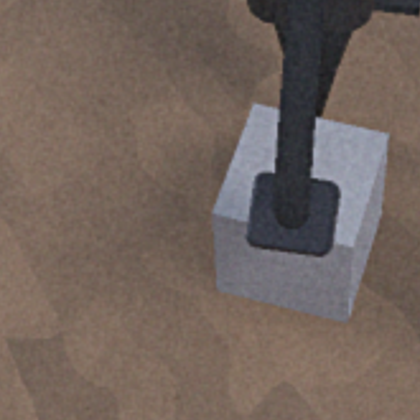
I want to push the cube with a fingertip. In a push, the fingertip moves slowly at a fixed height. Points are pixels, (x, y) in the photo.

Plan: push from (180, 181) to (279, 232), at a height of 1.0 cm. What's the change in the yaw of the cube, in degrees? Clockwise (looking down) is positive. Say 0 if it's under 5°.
0
